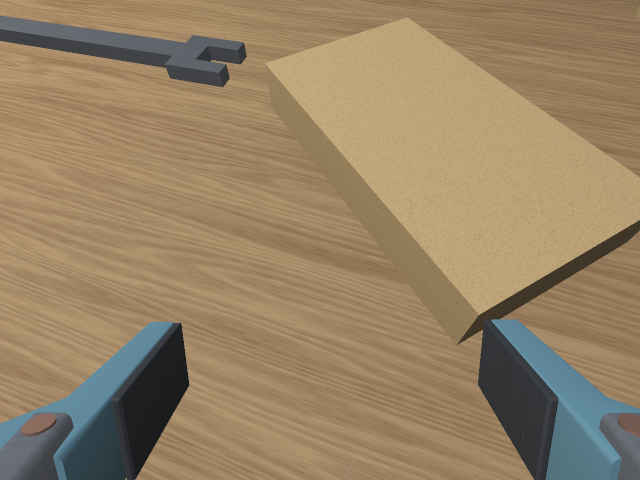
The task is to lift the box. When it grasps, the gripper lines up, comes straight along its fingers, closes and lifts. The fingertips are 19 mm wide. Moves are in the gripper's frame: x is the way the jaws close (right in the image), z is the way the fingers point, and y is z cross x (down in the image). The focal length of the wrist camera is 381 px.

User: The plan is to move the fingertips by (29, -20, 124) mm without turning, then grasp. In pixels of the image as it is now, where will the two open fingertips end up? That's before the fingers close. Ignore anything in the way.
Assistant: (312, 202) and (452, 200)

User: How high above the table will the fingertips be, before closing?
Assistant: 14 mm

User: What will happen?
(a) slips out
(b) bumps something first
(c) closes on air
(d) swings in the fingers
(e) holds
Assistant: b
